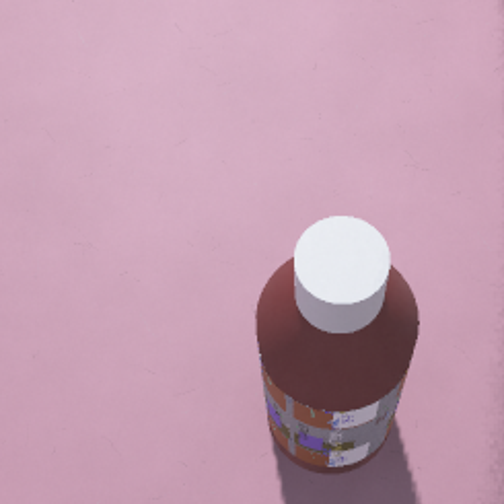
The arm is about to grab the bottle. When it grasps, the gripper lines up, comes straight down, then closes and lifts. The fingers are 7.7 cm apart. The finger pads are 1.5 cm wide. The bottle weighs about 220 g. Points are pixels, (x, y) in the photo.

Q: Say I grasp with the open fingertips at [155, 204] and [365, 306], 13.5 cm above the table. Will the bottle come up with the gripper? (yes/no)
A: no
